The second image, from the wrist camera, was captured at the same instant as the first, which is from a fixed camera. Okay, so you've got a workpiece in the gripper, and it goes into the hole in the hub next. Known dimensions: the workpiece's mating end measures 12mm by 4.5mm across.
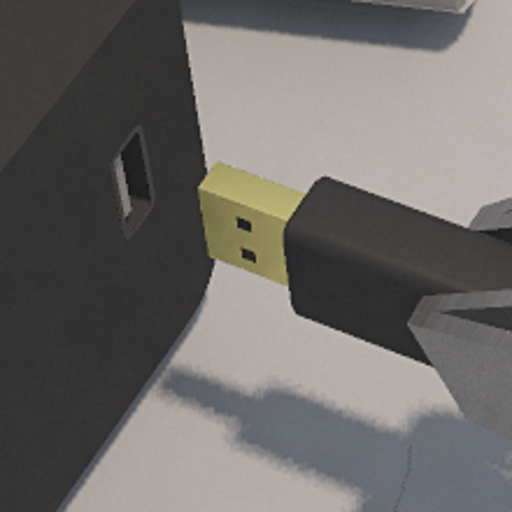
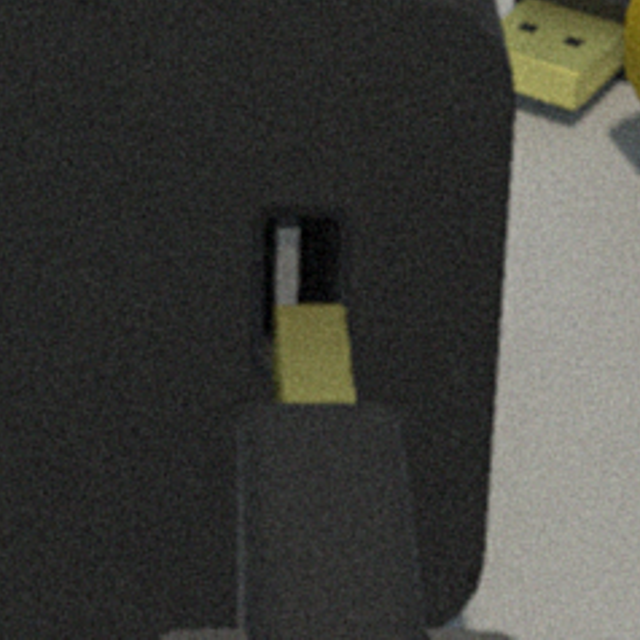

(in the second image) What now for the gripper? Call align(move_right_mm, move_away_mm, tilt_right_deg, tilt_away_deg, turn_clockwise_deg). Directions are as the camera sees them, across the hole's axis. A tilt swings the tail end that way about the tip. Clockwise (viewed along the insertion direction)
align(0.0, 0.7, 0, 0, 0)
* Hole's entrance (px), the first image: [132, 183]
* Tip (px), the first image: [211, 208]
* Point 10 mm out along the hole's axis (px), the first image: [209, 211]
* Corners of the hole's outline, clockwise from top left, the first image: [137, 129], [151, 203], [128, 235], [113, 161]
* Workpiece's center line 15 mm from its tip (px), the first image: [330, 253]
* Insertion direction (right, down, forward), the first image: [-0.89, -0.34, 0.32]
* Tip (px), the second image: [307, 378]
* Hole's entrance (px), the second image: [300, 293]
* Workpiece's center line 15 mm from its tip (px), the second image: [319, 534]
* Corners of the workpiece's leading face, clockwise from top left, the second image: [274, 302], [344, 302], [339, 452], [271, 452]
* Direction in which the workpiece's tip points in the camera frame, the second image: [0.00, -0.44, 0.90]
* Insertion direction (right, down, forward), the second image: [0.00, -0.44, 0.90]
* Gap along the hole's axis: 10 mm
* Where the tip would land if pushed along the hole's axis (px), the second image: [300, 285]
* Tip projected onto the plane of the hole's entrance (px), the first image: [132, 178]

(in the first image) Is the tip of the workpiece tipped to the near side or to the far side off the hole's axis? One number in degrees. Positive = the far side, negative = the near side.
0

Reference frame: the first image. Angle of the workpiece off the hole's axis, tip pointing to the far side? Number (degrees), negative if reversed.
0

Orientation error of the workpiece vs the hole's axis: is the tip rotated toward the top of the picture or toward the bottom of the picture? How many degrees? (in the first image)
0°
